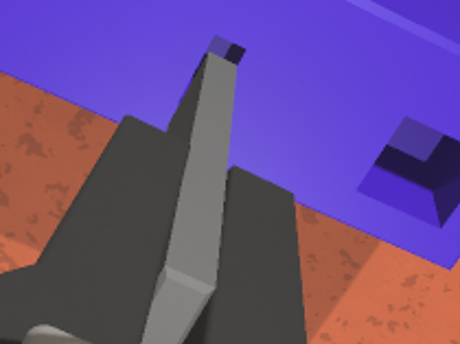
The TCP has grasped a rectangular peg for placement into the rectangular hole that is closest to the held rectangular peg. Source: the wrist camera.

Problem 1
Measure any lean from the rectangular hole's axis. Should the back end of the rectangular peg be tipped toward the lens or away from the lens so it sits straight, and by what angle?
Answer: Away from the lens, 8°

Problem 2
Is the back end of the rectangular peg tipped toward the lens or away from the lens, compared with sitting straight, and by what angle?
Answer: Toward the lens, 8°

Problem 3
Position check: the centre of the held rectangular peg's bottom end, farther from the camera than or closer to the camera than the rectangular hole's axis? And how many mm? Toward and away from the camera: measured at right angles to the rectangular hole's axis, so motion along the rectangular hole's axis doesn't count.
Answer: Farther, 2.6 mm

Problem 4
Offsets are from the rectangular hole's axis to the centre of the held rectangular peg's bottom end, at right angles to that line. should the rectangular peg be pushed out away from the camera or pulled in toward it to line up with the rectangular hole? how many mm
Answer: pulled in toward the camera, 2.6 mm

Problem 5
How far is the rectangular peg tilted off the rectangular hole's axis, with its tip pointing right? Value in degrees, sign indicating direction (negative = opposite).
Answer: -2
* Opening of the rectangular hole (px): (211, 76)
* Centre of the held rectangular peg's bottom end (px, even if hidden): (203, 92)
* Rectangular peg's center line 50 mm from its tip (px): (160, 310)
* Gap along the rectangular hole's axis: 1.0 mm
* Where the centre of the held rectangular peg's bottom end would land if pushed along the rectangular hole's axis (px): (204, 89)
